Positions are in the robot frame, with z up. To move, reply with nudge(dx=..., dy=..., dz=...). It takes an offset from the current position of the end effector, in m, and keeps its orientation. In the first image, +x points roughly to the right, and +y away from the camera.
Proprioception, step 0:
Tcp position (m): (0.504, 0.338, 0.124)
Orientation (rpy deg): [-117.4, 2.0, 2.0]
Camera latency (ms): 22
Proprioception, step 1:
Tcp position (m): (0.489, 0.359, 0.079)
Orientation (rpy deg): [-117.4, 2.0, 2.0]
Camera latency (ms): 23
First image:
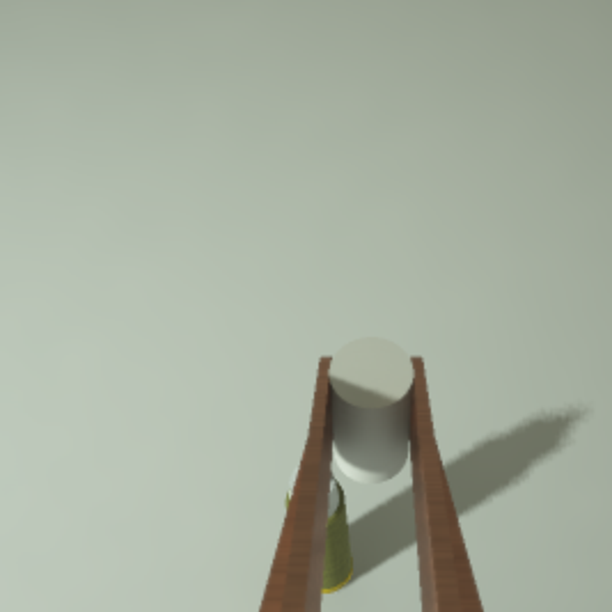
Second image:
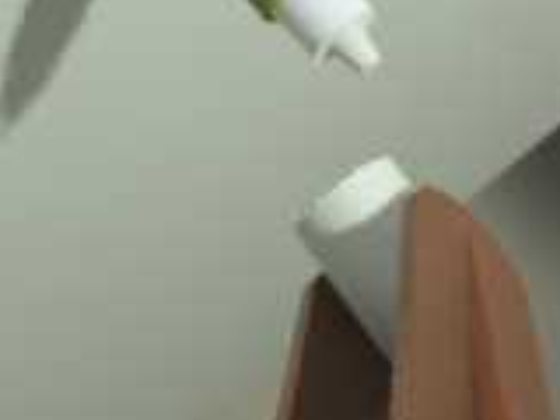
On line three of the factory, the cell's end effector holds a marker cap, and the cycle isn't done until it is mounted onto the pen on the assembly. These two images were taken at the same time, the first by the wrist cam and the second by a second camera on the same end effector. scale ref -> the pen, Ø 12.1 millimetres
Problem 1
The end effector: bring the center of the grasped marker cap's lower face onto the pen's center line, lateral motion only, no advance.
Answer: nudge(dx=-0.015, dy=0.001, dz=0.000)
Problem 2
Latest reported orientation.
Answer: [-117.4, 2.0, 2.0]
